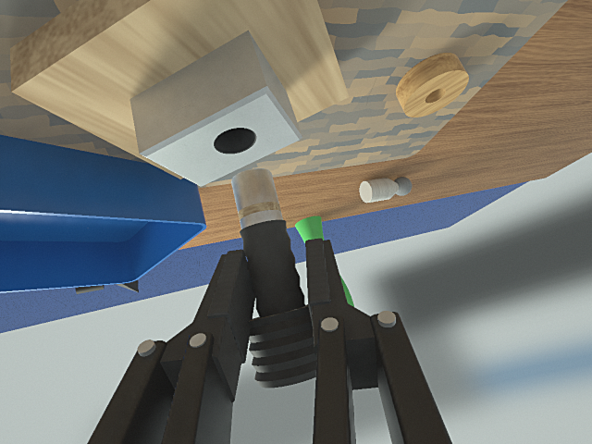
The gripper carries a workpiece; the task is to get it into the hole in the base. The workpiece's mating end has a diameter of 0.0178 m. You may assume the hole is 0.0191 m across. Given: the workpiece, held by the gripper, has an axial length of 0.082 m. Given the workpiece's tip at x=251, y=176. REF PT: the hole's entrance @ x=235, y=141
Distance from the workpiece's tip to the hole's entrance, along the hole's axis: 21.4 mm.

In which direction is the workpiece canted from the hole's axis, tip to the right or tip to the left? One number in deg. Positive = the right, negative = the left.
3
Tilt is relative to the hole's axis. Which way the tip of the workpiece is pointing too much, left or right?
It points too much to the right.
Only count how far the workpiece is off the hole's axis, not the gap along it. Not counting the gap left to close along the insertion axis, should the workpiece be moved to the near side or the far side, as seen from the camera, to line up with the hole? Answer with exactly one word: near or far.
far
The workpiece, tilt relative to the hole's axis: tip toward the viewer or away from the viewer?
Toward
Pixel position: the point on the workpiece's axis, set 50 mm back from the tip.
x=277, y=291
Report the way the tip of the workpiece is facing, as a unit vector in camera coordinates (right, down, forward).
[-0.24, -0.95, 0.21]
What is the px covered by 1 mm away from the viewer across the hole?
1.3
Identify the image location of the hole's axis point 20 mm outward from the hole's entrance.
x=246, y=179
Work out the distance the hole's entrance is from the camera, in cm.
16.2 cm
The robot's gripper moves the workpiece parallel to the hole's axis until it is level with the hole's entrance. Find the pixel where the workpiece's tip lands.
x=239, y=135
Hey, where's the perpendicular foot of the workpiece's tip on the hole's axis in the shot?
x=246, y=181
